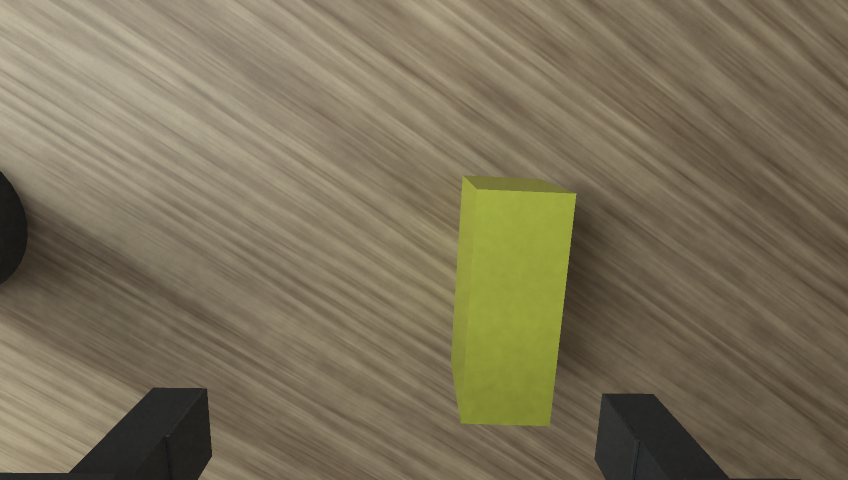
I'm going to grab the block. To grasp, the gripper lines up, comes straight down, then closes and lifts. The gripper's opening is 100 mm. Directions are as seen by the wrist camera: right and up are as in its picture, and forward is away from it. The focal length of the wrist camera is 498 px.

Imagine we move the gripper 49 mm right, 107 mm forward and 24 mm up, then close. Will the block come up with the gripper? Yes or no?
Yes

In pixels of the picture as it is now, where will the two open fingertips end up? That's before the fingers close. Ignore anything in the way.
(412, 288) and (623, 292)
